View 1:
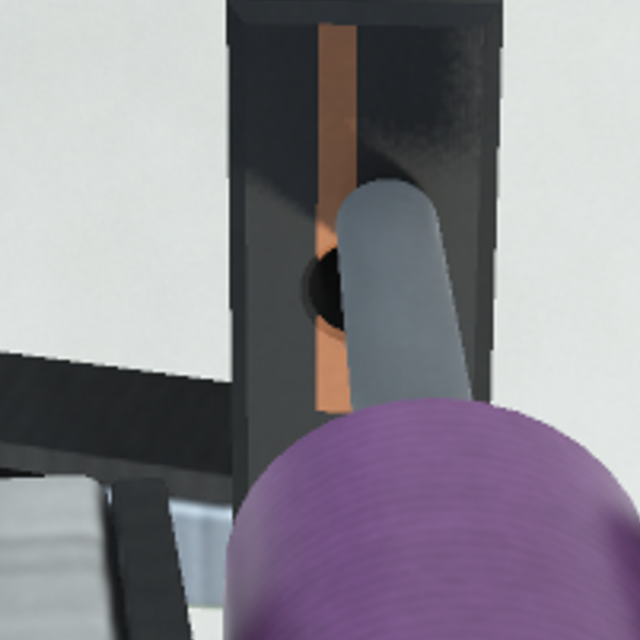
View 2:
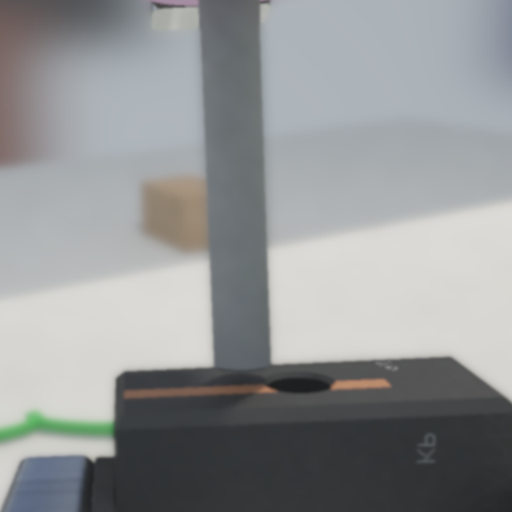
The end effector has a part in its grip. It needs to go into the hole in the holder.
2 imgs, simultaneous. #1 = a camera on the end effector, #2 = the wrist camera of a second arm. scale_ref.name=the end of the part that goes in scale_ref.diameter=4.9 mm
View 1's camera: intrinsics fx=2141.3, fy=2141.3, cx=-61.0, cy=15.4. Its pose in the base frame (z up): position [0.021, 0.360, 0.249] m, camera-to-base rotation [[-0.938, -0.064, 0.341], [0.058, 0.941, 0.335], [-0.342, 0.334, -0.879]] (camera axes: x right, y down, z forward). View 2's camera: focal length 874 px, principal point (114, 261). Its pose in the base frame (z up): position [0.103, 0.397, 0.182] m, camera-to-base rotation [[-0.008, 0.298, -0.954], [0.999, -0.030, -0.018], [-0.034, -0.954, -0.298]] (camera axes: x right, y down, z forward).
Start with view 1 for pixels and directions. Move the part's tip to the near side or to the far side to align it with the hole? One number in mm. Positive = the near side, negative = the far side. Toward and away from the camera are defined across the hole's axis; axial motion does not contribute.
-4.5
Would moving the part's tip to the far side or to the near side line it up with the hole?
far side
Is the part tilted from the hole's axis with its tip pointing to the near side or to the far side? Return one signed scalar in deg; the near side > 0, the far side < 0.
0
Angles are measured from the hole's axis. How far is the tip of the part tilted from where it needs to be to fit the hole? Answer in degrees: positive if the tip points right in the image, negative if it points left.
-4°
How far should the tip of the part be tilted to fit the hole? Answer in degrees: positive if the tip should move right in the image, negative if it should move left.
+4°
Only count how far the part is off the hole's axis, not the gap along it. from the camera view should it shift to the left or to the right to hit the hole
to the left
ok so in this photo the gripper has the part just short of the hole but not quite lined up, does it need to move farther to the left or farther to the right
farther to the left
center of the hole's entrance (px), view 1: (359, 292)
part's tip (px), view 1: (386, 223)
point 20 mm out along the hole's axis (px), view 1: (345, 502)
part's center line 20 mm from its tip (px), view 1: (414, 426)
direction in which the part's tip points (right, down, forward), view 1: [0.14, -0.32, 0.94]
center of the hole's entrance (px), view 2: (298, 382)
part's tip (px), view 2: (242, 366)
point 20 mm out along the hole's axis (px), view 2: (295, 136)
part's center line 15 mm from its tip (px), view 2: (235, 185)
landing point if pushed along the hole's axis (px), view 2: (242, 379)
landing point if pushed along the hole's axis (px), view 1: (386, 213)
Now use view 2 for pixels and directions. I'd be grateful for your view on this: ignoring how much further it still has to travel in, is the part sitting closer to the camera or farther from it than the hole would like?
farther
